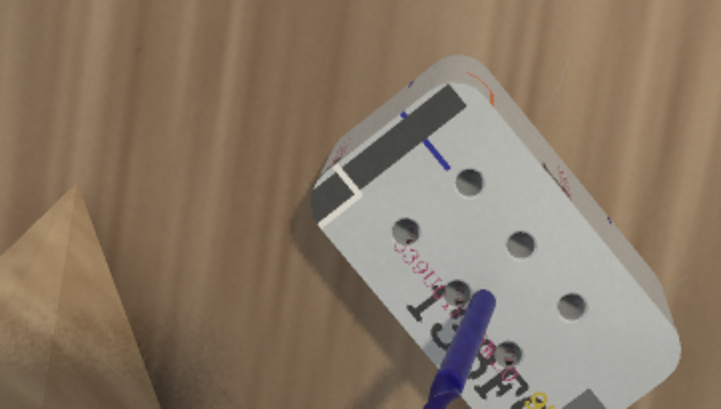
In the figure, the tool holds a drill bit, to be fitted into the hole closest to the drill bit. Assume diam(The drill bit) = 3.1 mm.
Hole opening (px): (457, 294)
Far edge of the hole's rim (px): (456, 308)
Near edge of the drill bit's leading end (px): (484, 288)
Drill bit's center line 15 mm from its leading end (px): (462, 350)
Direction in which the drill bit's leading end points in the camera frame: [0.17, -0.03, 0.99]
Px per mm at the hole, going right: 8.1
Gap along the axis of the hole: 2 mm
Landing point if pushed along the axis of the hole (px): (484, 295)
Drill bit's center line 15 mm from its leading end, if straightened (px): (482, 362)
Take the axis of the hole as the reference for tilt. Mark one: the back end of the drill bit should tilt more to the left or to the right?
right
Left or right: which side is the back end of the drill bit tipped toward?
Left
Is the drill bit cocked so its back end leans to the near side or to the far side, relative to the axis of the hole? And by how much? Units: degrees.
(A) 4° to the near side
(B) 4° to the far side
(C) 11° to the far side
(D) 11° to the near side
A
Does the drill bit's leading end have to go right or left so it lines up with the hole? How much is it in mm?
Left, 3 mm
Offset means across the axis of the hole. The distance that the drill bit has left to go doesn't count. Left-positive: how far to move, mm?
3 mm
